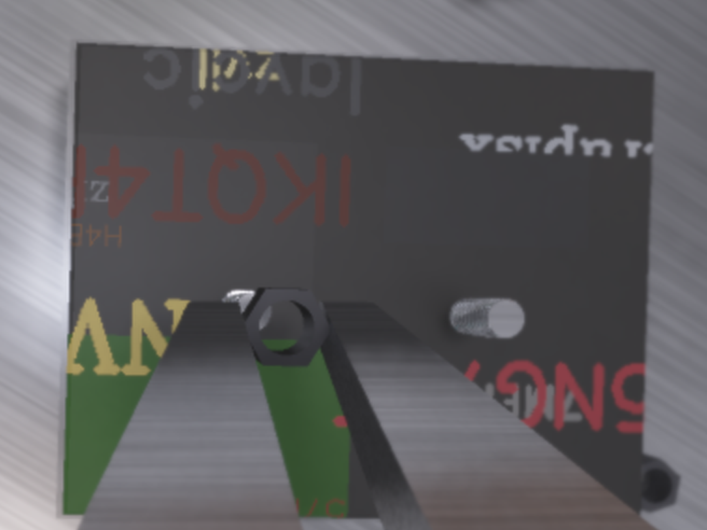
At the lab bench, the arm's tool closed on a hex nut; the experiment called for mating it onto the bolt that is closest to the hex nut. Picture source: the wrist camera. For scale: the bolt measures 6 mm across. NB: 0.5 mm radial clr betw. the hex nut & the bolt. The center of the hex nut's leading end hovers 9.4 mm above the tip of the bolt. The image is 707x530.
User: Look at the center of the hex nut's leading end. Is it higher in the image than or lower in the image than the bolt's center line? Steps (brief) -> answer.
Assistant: Leading end at [277, 324], bolt at [252, 311]
Gap along the axis ≈ 9.4 mm
Pushed straight on, it lands at [259, 320]
Its miss has a component of 9.2 px down in the image
Scale that way ≈ 6.82 px/mm
Offset = 9.2 / 6.82 = 1.3 mm
Answer: Lower
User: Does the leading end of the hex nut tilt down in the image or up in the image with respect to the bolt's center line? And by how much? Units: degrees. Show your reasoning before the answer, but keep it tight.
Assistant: Leading end at [277, 324]
10 mm back along its center line: [297, 331]
If it were straight, that would be at [301, 328]
The difference has a component of 3.0 px down in the image
At about 8.54 px/mm, that's 3.0 / 8.54 = 0.4 mm
Its tail end leans asin(0.4 / 10) = 2° that way, so its leading end points up in the image
Answer: 2° up
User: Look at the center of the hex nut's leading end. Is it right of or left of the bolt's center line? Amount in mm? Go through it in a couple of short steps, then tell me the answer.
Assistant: Leading end at [277, 324], bolt at [252, 311]
Gap along the axis ≈ 9.4 mm
Pushed straight on, it lands at [259, 320]
Its miss has a component of 6.5 px right
Scale that way ≈ 6.74 px/mm
Offset = 6.5 / 6.74 = 1.0 mm
Answer: 1.0 mm right
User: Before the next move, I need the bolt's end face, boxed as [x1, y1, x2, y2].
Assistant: [233, 291, 271, 331]
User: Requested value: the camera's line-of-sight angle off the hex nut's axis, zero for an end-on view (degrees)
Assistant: 14
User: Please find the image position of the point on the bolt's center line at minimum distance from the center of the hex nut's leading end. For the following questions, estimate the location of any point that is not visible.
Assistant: [270, 314]
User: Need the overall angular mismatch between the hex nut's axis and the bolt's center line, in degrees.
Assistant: 4
